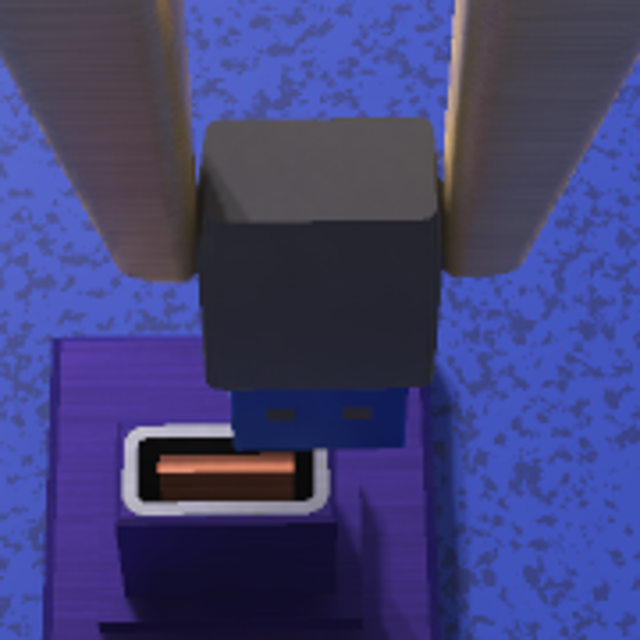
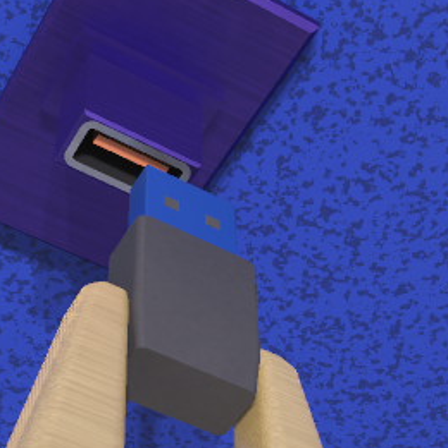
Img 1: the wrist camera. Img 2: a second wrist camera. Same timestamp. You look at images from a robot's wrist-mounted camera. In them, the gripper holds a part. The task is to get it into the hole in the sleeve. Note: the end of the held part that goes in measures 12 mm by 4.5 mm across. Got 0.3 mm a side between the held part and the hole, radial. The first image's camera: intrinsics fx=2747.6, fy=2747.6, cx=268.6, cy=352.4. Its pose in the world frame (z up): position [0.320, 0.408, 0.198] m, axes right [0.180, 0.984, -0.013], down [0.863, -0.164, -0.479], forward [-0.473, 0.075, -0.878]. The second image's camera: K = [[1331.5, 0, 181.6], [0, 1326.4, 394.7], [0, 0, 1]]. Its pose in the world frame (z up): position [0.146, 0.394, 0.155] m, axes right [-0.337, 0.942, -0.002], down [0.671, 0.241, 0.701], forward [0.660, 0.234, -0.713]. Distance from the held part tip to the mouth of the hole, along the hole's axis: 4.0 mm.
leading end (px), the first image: [318, 422]
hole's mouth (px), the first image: [225, 469]
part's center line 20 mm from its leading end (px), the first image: [319, 279]
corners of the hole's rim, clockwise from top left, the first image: [137, 438], [313, 436], [314, 500], [136, 503]
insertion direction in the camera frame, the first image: [0.01, 0.48, 0.88]
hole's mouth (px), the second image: [127, 164]
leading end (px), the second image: [182, 197]
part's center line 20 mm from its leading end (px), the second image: [182, 307]
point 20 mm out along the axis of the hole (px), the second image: [122, 270]
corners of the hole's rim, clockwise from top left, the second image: [90, 126], [184, 171], [163, 201], [70, 158]
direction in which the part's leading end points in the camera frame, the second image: [0.00, -0.70, 0.71]
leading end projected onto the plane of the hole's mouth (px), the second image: [182, 177]
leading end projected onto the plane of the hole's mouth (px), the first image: [318, 448]
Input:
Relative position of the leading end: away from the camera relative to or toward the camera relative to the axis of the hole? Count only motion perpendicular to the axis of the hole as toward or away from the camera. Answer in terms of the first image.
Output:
away
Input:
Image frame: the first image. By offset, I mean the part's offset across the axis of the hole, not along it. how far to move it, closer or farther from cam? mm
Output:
closer, 1.5 mm
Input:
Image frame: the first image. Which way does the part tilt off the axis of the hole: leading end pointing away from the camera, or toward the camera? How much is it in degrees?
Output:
0°
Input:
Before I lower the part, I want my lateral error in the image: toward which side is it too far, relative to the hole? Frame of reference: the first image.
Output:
The right.
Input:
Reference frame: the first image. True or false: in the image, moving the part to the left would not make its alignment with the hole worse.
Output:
True
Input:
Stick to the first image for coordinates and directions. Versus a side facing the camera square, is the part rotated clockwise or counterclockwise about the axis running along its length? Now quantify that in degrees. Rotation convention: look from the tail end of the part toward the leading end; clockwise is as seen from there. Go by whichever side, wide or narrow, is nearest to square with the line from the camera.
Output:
1° counterclockwise
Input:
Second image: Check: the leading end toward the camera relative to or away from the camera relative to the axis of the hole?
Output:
away
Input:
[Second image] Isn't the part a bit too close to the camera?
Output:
No
